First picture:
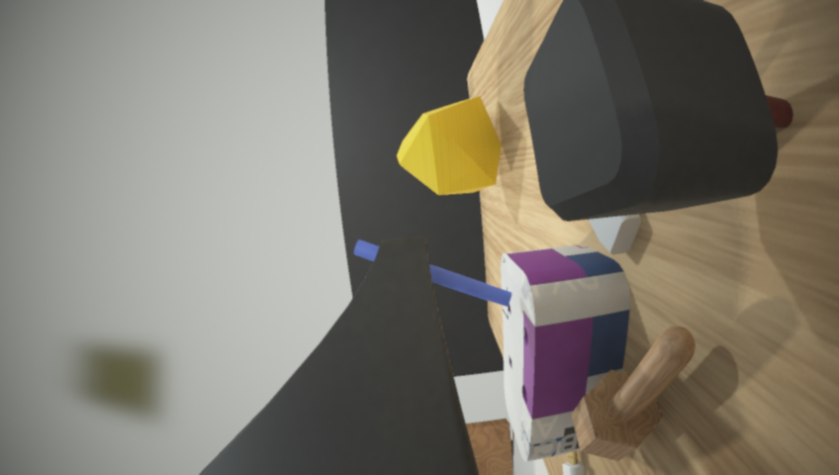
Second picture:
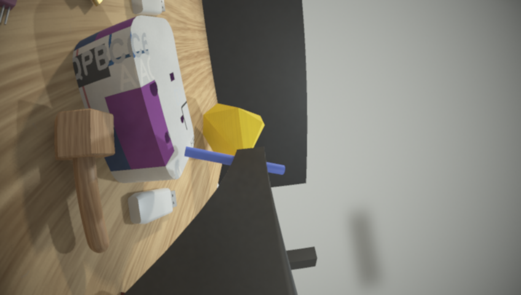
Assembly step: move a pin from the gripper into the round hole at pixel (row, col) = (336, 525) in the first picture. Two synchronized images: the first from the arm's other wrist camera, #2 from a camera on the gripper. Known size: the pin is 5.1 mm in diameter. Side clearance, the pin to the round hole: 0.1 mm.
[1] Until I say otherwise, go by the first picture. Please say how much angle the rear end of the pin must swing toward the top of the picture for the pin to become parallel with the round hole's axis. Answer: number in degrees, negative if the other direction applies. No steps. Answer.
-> -25
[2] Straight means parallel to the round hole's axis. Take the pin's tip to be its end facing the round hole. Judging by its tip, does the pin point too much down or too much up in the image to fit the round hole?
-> down
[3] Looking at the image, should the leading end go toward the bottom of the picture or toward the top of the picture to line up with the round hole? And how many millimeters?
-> Down, 12.7 mm
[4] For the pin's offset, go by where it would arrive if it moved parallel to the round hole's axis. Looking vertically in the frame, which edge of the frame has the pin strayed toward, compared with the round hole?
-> The top edge
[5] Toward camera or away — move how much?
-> 1.0 mm toward the camera.
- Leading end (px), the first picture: (508, 299)
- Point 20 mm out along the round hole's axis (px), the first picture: (464, 344)
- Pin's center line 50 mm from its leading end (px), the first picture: (364, 249)
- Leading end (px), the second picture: (185, 151)
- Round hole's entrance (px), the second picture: (167, 137)
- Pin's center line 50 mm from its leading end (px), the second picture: (278, 169)
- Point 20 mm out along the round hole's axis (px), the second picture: (209, 132)
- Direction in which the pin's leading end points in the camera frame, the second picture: [-0.94, -0.20, -0.28]
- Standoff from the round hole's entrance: 3.8 mm
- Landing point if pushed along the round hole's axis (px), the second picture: (178, 152)
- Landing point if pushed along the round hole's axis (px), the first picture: (520, 297)
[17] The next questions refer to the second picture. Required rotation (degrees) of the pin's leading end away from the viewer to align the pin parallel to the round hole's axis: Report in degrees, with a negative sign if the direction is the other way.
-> 17
